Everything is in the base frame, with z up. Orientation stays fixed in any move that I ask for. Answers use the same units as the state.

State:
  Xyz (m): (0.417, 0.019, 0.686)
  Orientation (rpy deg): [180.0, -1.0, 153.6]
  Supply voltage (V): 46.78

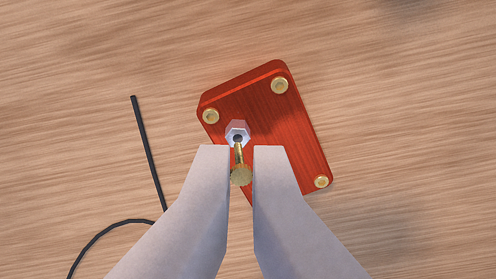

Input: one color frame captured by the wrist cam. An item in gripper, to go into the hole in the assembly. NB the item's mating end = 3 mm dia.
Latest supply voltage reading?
46.78 V
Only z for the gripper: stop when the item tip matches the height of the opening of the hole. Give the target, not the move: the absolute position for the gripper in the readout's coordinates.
(0.417, 0.019, 0.682)
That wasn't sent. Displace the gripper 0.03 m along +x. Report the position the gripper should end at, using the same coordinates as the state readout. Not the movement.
(0.447, 0.019, 0.686)
